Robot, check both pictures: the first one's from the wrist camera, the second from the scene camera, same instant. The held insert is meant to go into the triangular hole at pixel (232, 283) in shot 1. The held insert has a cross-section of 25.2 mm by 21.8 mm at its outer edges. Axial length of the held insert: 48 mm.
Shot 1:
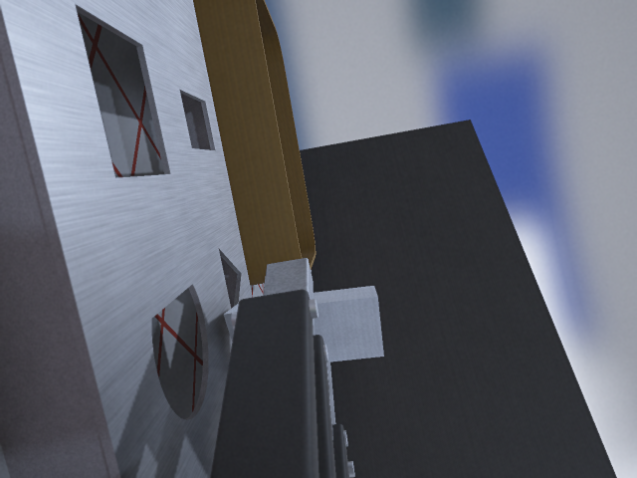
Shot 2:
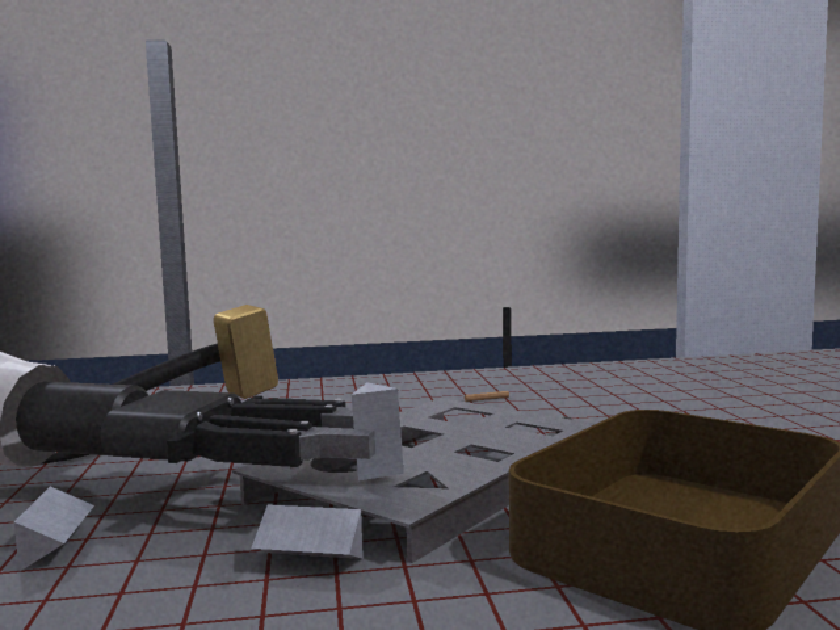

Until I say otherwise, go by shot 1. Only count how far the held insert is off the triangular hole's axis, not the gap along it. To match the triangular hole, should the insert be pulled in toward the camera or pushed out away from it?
Pushed out
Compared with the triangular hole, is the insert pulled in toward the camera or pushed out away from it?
Pulled in
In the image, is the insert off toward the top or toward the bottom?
Bottom
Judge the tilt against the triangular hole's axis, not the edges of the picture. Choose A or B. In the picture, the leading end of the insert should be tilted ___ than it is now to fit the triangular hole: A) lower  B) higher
A
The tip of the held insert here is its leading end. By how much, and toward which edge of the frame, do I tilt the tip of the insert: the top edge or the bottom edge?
3° toward the bottom edge
